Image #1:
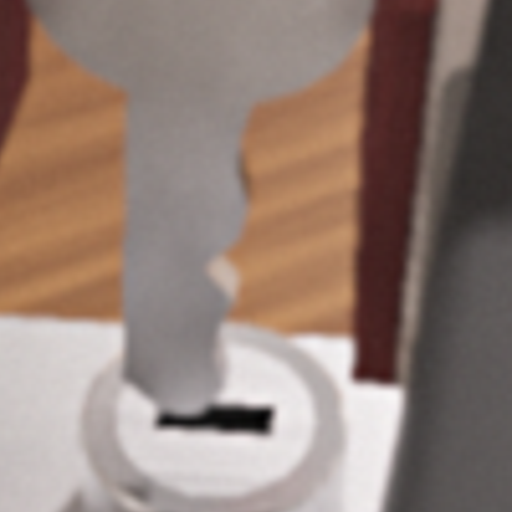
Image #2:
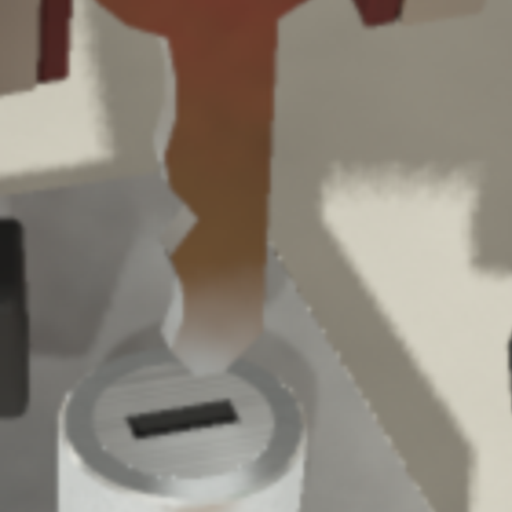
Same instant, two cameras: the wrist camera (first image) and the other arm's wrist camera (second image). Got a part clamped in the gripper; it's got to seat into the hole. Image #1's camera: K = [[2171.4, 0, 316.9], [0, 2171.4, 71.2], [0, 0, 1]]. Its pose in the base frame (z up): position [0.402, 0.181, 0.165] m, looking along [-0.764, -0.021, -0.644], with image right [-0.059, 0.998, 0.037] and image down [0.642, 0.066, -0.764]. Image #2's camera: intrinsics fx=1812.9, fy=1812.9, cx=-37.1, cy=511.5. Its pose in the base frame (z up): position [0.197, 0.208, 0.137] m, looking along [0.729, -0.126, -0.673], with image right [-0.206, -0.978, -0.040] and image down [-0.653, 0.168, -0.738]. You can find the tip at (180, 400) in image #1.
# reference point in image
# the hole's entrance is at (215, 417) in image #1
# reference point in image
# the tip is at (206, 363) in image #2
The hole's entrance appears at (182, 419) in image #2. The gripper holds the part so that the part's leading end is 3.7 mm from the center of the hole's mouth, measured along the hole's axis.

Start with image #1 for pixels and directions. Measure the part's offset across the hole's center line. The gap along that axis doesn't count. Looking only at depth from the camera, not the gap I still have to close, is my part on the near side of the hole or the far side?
It's on the near side.
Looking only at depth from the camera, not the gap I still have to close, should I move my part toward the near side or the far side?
Toward the far side.
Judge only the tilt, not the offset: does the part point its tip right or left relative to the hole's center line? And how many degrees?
Left, 2 degrees
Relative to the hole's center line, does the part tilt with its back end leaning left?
No
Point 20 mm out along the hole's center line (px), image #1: (217, 214)
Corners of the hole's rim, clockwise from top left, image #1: (158, 397), (276, 405), (273, 438), (153, 429)
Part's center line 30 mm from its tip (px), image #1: (195, 68)
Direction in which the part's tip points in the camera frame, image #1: [-0.07, 0.76, 0.64]
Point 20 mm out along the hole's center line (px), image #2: (194, 198)
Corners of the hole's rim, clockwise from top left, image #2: (124, 416), (229, 398), (241, 422), (134, 440)
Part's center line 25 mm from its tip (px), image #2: (213, 72)
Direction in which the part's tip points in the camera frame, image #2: [0.07, 0.73, 0.68]
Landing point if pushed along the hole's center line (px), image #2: (203, 400)
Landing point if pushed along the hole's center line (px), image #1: (180, 435)
